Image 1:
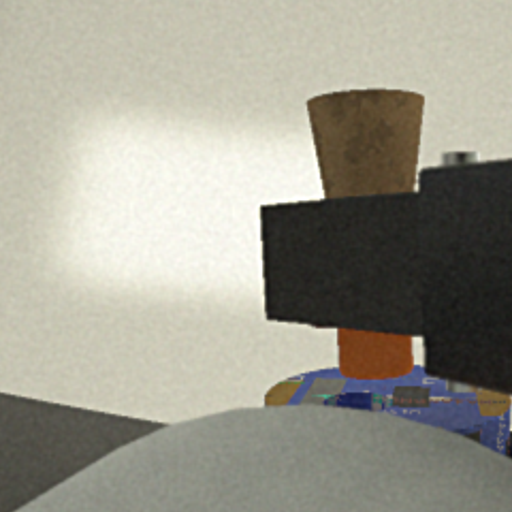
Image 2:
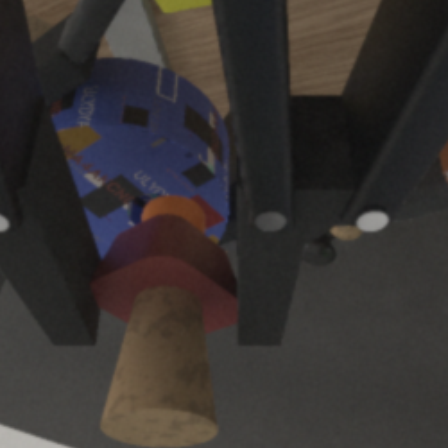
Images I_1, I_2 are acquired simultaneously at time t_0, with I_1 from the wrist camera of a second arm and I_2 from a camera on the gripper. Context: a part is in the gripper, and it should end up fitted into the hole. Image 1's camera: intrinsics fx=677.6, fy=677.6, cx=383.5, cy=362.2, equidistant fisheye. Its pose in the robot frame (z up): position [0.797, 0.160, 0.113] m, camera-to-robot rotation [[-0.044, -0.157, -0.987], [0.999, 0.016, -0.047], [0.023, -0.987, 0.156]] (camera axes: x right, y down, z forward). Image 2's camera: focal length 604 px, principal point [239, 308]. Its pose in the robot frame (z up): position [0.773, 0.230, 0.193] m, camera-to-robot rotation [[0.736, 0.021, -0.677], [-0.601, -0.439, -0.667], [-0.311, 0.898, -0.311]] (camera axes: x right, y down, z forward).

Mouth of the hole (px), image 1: [358, 402]
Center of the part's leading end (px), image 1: [376, 371]
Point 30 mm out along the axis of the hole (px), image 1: [357, 266]
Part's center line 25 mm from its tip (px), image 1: [371, 246]
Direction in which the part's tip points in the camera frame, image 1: [0.04, 0.98, 0.21]
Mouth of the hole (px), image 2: [156, 213]
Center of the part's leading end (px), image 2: [174, 214]
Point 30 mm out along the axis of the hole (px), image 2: [146, 308]
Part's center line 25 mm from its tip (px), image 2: [168, 303]
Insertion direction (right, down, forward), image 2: [0.00, -0.84, 0.55]
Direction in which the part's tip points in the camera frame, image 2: [0.00, -0.86, 0.50]
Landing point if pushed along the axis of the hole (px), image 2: [176, 184]
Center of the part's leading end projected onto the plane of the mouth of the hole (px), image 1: [376, 419]

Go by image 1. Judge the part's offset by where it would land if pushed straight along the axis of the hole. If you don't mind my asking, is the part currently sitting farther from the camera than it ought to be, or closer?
closer

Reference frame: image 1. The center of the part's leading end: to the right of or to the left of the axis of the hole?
Right

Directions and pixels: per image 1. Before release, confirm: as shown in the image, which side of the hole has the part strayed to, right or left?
Right

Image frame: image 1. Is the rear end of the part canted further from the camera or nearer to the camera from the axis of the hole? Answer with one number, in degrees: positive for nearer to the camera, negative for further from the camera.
-2

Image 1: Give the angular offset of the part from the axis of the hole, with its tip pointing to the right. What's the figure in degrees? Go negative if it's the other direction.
2

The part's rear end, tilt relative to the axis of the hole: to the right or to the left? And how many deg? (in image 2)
0 degrees
